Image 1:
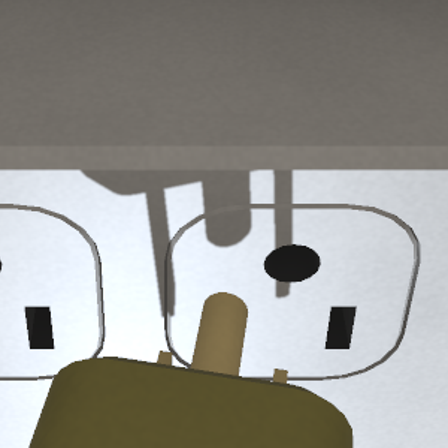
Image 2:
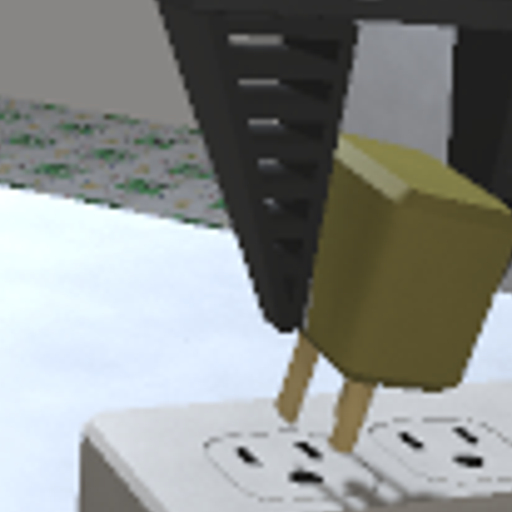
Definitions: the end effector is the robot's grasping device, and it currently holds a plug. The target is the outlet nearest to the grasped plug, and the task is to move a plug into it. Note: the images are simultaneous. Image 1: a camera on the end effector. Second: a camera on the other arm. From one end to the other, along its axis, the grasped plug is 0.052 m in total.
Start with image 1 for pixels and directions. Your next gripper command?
Swing the plug's rear end 10 degrees to the right and 7 degrees away from the viewer, pivoting on its tip. Move the plug 7.5 mm to the right and 0.9 mm toward the viewer. Then slide it straight in.
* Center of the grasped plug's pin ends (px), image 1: (224, 345)
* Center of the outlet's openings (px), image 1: (288, 299)
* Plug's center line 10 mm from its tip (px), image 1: (210, 422)
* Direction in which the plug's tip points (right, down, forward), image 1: [0.18, -0.47, 0.86]
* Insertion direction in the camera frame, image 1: [0.00, -0.57, 0.82]
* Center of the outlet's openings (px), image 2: (290, 464)
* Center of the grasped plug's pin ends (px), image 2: (325, 433)
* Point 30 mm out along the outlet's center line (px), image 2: (308, 306)
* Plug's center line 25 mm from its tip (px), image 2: (370, 309)
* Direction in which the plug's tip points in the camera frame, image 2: [-0.32, 0.87, 0.38]
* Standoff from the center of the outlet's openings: 4.8 mm
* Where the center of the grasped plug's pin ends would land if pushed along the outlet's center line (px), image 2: (322, 457)
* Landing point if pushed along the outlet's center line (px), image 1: (222, 308)

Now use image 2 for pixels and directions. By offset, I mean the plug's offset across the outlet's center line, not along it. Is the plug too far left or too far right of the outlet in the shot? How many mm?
Right, 5.6 mm
